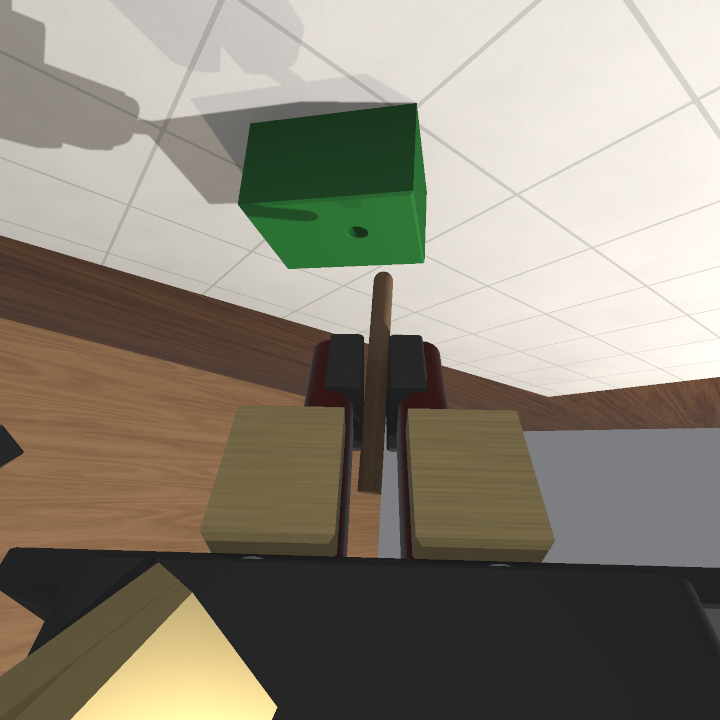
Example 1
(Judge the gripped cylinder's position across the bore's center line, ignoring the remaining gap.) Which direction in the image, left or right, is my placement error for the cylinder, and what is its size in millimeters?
Right, 8.9 mm
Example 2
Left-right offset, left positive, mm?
-8.9 mm
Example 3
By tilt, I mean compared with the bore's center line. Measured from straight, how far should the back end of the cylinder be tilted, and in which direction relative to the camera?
9°, away from the camera
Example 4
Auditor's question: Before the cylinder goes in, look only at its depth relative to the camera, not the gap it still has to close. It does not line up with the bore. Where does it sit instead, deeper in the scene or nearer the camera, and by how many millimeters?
Nearer the camera, 9.2 mm
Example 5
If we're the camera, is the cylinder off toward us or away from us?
toward us
